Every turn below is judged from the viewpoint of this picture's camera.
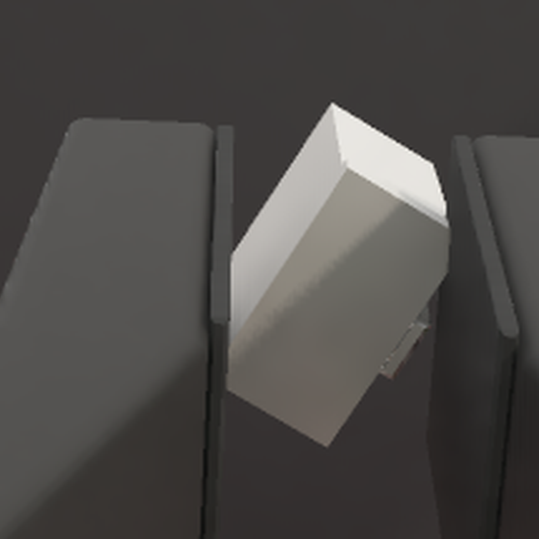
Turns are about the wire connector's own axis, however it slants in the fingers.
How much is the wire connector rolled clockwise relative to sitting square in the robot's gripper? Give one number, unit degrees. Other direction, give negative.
29
